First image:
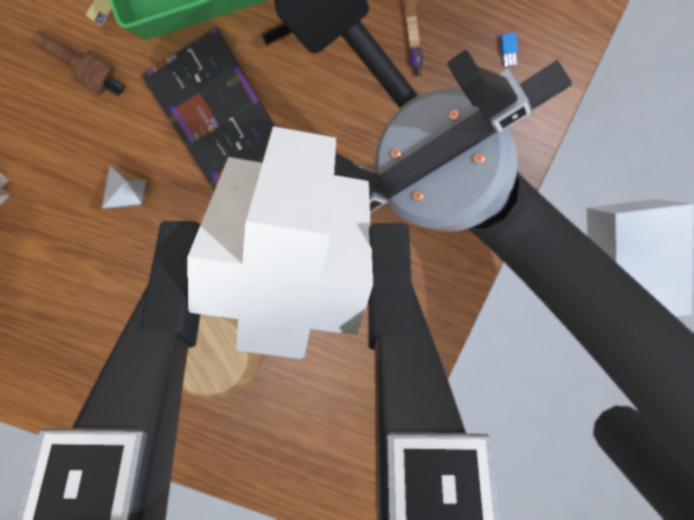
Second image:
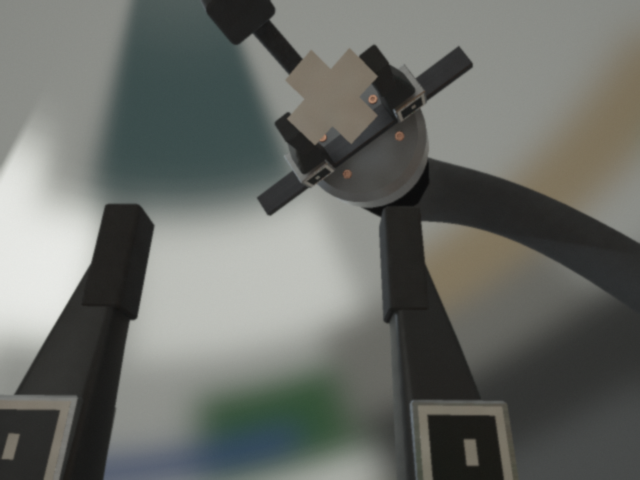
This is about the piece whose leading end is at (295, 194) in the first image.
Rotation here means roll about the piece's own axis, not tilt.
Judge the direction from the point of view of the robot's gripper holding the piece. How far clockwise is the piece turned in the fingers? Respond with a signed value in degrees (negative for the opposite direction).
11
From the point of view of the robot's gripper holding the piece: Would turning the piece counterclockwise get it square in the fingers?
Yes
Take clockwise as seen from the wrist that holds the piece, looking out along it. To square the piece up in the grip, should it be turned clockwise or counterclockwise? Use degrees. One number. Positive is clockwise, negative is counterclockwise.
-11
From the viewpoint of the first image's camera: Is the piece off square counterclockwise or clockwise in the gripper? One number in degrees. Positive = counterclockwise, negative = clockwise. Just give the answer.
-11
